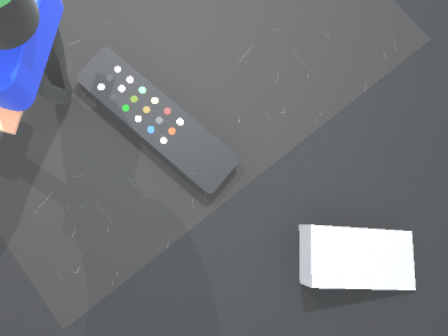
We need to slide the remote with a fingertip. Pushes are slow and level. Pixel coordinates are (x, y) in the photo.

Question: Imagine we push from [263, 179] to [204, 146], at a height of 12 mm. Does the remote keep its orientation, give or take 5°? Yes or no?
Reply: Yes
